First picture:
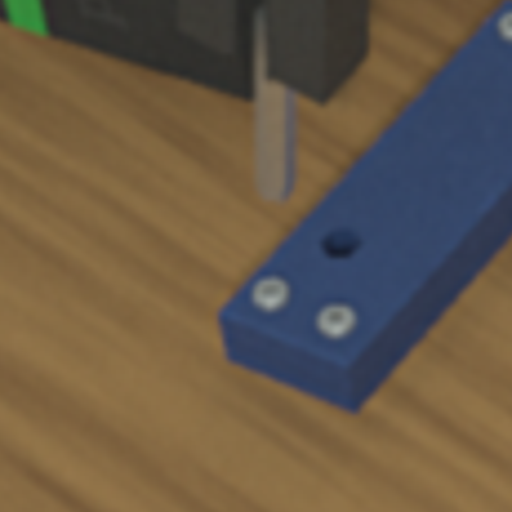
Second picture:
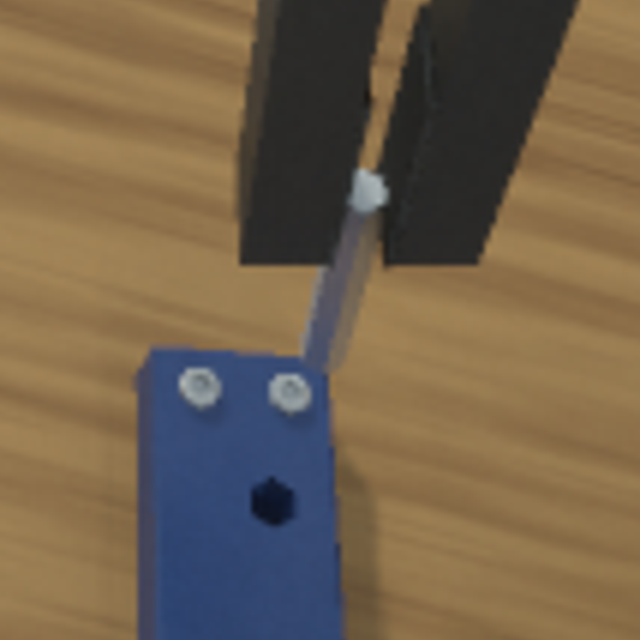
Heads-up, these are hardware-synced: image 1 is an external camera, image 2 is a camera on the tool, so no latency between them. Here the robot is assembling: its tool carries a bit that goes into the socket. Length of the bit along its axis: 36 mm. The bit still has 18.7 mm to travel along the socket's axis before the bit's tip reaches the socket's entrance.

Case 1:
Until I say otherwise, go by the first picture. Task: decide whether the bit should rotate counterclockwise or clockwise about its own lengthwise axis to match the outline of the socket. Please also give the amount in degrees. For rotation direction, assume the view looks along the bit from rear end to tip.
Can't tell exactly from this view: probably between 21° clockwise and 10° counterclockwise. I'd look again from closer, or from another side.
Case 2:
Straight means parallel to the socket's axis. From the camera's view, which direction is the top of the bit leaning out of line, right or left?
Right
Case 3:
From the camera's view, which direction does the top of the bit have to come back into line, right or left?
Left
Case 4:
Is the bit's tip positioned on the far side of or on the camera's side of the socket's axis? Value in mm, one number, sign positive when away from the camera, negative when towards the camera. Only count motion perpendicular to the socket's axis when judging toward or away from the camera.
-7.0
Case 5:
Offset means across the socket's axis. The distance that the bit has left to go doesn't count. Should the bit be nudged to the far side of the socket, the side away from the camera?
Yes
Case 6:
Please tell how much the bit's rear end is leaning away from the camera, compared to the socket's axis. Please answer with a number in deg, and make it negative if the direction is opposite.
-8
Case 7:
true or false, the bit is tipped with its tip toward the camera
false
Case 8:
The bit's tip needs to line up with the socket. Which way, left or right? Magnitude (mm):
Right, 7.5 mm
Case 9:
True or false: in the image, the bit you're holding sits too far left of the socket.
True
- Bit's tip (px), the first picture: (275, 189)
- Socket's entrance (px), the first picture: (341, 243)
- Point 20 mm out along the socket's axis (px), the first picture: (323, 138)
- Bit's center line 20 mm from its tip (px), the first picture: (275, 92)
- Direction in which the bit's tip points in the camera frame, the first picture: [-0.12, 0.57, 0.81]
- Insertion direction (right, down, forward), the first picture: [0.02, 0.66, 0.75]
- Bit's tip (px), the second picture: (321, 355)
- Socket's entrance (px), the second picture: (273, 503)
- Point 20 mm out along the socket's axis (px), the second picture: (322, 440)
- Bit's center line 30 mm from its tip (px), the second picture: (355, 221)
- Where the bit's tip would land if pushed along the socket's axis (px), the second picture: (277, 419)
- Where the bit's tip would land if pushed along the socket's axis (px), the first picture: (293, 287)
